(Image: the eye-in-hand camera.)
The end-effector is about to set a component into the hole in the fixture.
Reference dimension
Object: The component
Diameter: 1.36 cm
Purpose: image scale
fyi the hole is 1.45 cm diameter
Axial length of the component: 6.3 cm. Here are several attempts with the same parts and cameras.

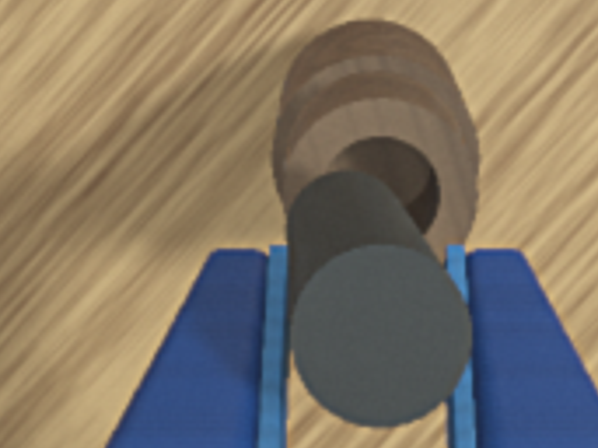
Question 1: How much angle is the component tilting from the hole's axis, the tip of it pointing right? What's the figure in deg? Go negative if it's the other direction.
-1.9

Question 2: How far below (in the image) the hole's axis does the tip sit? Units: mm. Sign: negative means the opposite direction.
0.8

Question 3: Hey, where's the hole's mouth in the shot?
(380, 195)

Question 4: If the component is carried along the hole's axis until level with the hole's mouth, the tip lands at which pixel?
(344, 202)

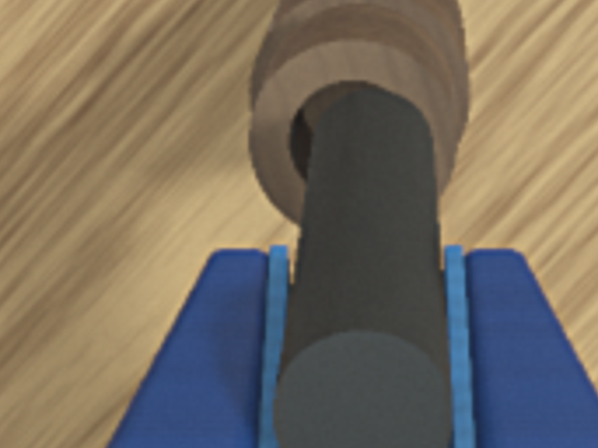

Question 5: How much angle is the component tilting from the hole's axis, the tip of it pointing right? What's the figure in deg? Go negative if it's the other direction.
-1.2

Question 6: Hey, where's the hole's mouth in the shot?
(352, 142)

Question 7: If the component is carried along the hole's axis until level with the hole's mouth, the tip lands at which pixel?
(373, 144)

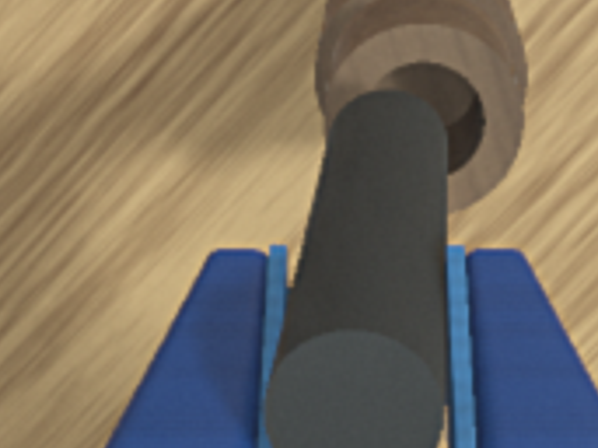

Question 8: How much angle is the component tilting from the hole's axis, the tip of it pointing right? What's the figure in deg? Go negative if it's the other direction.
2.0

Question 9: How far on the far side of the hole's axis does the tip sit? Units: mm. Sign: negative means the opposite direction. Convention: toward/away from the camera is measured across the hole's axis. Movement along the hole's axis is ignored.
0.1

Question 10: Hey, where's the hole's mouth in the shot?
(423, 121)

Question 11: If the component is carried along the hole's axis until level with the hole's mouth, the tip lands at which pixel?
(388, 123)

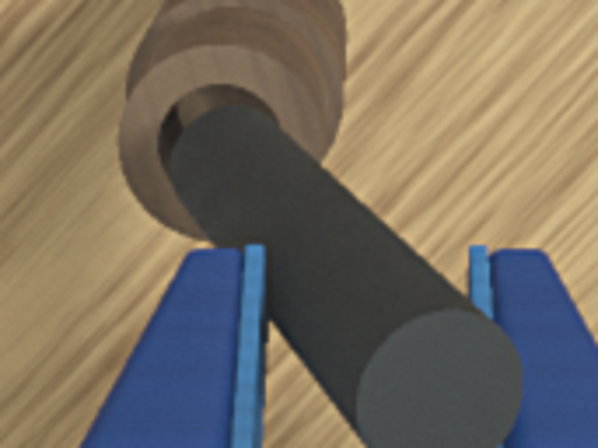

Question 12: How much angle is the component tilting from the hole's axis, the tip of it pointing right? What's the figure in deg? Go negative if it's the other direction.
-18.2

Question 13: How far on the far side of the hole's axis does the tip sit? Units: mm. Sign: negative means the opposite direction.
0.0

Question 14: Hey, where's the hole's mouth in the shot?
(220, 145)

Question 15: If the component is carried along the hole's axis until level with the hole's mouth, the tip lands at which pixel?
(234, 148)
